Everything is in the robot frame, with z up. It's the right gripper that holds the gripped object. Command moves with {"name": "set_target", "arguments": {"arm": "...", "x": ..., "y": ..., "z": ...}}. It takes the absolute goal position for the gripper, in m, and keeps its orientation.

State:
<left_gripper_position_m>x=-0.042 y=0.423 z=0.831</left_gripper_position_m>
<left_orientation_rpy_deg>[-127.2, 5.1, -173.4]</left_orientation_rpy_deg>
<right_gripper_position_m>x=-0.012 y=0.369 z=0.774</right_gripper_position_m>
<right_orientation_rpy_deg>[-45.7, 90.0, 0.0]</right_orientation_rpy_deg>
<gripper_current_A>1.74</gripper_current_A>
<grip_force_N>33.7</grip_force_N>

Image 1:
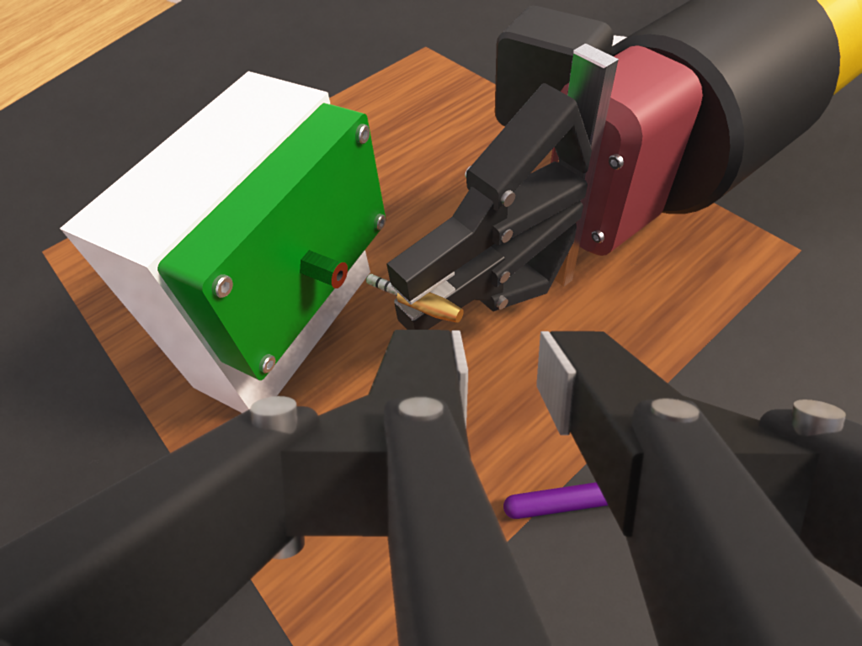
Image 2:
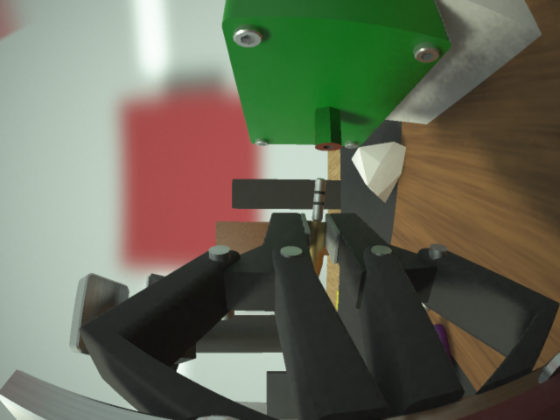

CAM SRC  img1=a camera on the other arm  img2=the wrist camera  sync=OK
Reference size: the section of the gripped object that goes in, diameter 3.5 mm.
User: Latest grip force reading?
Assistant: 33.7 N
